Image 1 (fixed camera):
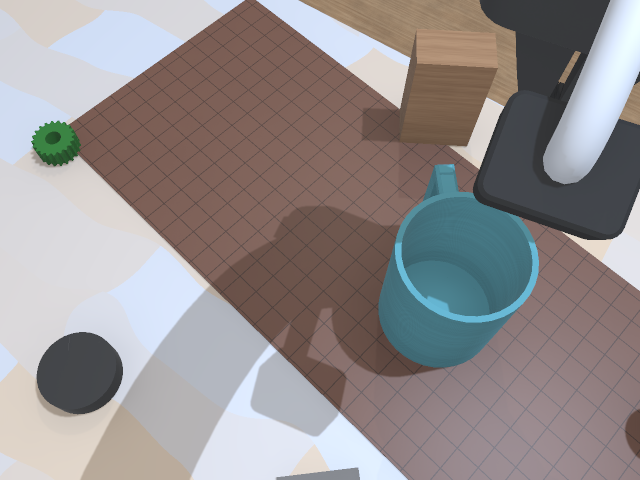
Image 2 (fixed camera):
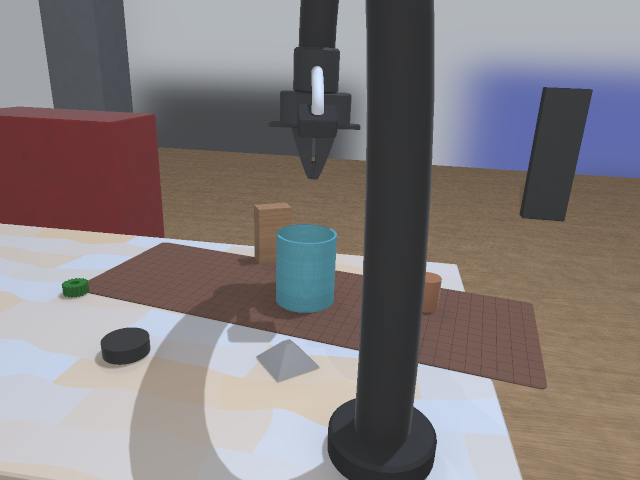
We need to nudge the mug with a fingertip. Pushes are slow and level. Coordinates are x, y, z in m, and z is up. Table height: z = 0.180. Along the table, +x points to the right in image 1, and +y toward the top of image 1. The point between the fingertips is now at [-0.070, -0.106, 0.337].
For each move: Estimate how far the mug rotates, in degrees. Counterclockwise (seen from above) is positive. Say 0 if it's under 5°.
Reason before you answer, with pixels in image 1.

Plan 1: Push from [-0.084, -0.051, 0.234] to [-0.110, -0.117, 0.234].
Center of mass: [445, 280]
Path: [457, 145] to [424, 232]
Looking along the push, its line passes 0.023 m right of the center of mass.
Pushing on the right turns it counterclockwise.
Answer: 21
